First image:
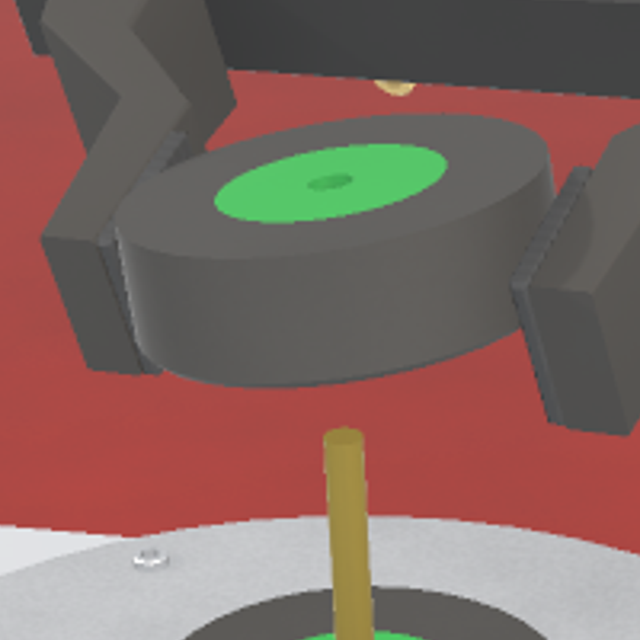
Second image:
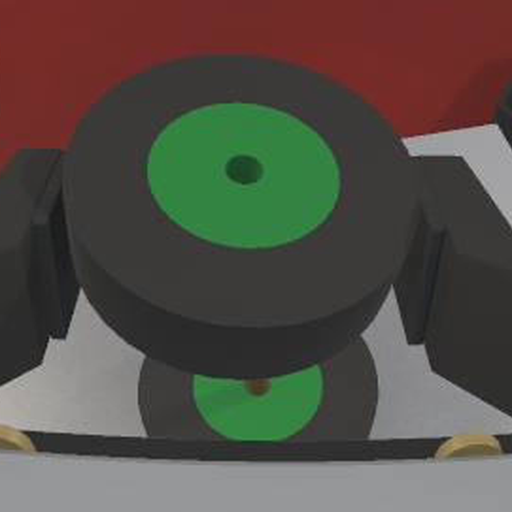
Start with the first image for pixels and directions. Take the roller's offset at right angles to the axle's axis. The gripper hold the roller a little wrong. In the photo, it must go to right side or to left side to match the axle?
Left side

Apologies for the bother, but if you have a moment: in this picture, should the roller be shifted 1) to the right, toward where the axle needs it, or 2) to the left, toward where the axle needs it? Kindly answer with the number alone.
2

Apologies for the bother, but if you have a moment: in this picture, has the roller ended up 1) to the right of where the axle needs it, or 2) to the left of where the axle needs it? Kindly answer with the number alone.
1

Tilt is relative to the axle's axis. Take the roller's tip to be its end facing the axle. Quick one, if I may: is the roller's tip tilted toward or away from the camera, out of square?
Toward

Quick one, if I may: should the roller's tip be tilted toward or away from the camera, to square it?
Away

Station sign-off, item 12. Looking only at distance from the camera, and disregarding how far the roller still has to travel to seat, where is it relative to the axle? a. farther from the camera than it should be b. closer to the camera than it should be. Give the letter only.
b

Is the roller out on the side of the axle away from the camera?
No

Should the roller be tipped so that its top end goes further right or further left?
right

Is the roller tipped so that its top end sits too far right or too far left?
left

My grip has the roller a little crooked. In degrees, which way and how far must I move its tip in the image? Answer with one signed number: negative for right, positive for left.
6°
